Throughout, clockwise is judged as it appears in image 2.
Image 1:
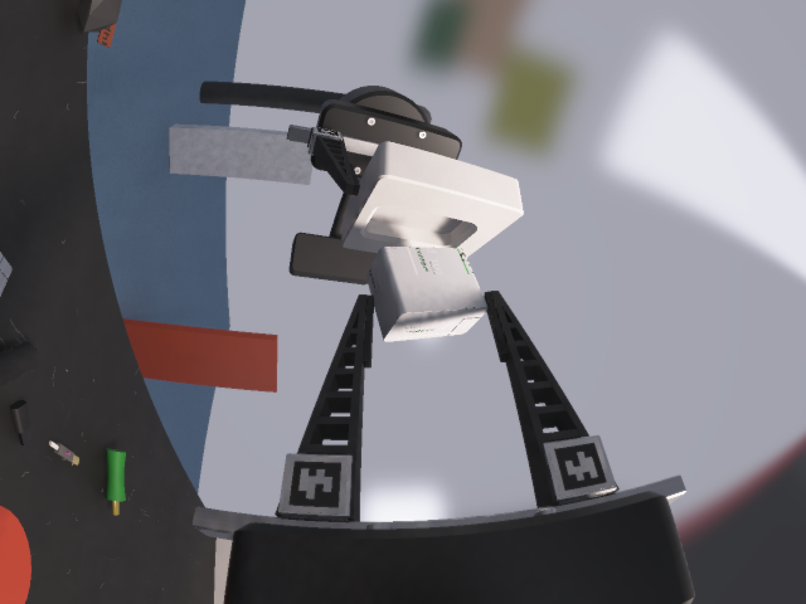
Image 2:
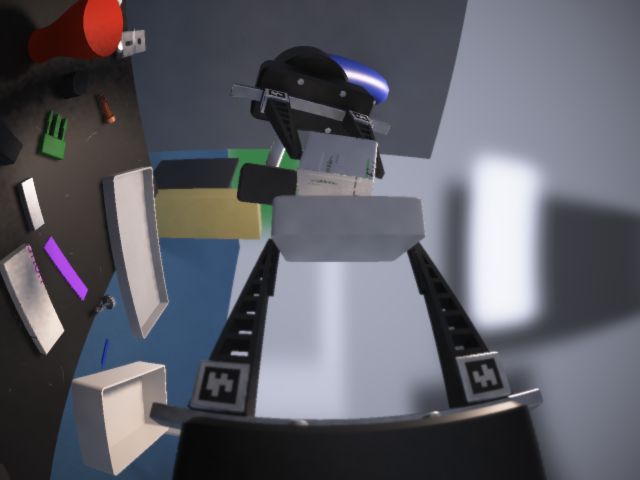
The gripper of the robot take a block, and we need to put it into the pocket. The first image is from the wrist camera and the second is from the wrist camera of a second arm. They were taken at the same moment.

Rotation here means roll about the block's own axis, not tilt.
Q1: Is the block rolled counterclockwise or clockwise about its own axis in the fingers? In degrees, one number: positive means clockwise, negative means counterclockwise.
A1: -22
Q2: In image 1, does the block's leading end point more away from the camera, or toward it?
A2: away
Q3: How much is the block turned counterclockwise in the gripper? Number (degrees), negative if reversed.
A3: 22
